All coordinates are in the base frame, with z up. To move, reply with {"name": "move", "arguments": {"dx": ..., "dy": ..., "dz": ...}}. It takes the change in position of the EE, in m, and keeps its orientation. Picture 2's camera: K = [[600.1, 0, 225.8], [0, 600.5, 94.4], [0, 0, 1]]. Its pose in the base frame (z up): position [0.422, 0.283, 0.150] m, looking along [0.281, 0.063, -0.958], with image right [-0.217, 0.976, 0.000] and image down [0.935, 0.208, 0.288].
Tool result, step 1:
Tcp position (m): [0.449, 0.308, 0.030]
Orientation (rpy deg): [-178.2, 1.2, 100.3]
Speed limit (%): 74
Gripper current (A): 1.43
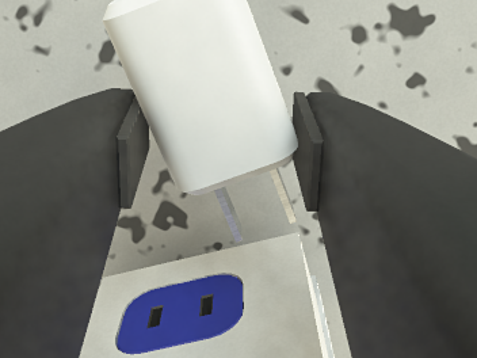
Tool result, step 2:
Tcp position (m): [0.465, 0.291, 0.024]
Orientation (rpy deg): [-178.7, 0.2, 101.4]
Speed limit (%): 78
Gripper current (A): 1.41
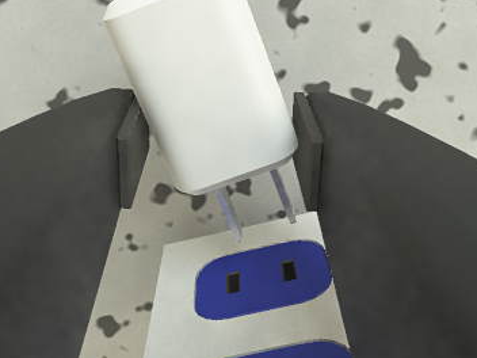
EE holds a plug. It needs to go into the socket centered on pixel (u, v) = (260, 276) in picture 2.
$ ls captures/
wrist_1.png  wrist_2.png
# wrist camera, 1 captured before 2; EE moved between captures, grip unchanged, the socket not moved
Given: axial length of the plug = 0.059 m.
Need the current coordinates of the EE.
[0.465, 0.291, 0.024]
